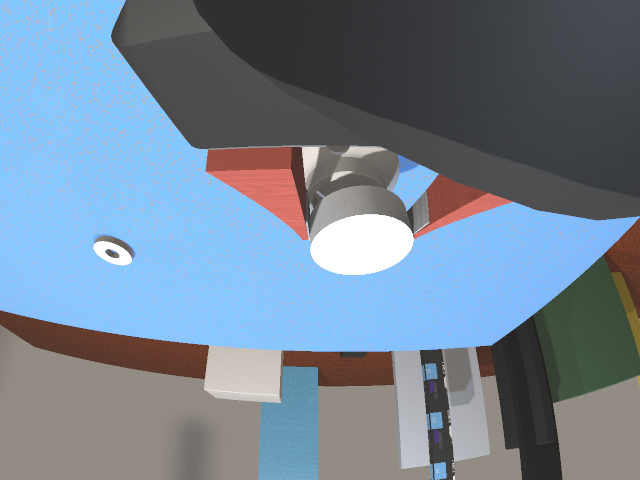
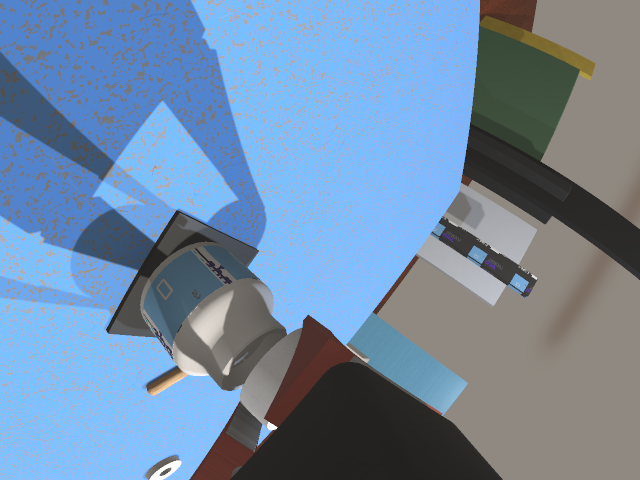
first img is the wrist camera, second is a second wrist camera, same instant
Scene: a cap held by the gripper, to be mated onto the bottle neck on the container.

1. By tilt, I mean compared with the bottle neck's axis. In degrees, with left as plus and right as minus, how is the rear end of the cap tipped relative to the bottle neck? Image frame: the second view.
-2°
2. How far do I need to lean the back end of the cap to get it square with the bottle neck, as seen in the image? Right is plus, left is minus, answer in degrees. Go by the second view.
-2°
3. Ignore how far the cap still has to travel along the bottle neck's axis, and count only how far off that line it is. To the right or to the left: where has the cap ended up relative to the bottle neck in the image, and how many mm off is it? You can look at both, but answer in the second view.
To the right, 5.5 mm
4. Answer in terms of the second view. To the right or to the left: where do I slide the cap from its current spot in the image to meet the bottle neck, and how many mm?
To the left, 5.5 mm
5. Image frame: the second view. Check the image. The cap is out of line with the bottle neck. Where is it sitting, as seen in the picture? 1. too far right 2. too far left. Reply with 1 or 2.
1
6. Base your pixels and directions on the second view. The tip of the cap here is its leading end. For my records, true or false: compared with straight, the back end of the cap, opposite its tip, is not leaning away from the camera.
True
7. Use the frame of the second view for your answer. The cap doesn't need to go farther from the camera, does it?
Yes, it does.
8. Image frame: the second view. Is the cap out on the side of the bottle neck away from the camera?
No
